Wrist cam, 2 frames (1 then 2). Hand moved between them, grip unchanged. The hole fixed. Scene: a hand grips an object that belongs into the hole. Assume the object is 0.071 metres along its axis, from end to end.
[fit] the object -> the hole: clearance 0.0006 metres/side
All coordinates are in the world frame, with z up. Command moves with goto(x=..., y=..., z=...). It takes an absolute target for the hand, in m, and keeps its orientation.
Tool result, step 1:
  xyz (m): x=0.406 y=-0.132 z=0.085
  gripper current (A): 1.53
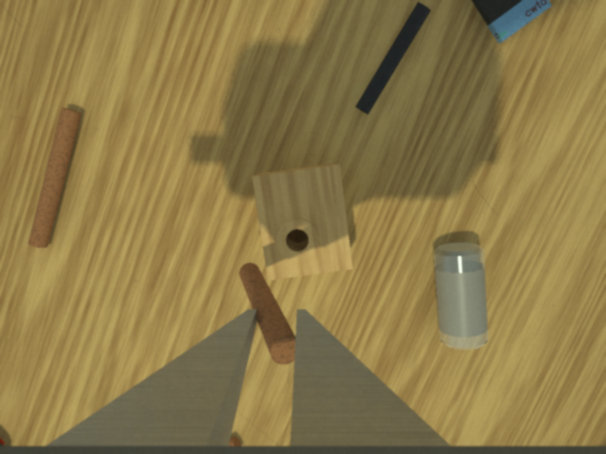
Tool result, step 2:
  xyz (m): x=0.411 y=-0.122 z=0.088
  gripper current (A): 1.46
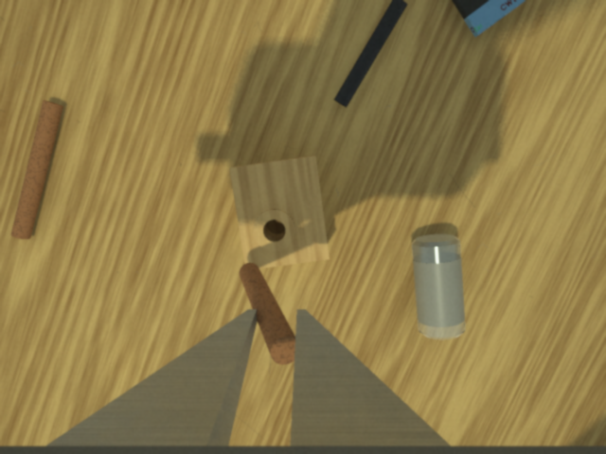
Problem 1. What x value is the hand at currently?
0.411
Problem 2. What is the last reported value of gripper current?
1.46 A
